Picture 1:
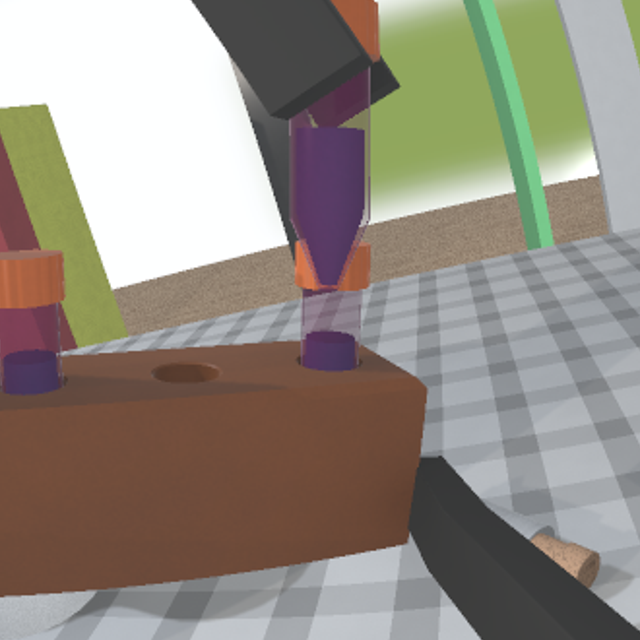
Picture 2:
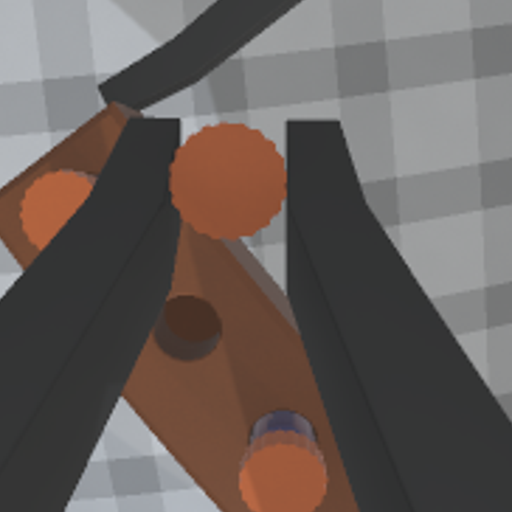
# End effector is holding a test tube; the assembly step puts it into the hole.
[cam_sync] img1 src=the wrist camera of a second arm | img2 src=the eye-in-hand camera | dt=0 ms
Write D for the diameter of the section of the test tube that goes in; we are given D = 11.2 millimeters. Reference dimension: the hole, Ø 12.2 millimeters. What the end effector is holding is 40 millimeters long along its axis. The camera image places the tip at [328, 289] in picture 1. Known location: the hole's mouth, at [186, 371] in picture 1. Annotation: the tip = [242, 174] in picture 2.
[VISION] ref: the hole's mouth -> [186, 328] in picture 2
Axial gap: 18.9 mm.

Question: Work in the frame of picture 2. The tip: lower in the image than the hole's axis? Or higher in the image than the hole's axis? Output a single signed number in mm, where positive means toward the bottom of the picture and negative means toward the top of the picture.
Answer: -28.5
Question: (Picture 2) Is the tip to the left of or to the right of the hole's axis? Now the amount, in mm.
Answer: right, 10.8 mm
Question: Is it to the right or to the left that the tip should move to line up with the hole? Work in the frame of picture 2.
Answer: left
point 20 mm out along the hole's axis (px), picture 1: [184, 261]
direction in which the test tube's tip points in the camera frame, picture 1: [0.01, 0.96, 0.27]
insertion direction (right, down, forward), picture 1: [0.01, 0.96, 0.27]
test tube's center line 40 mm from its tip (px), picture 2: [228, 181]
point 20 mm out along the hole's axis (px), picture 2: [173, 350]
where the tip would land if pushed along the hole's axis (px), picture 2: [246, 172]
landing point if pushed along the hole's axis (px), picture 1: [322, 415]
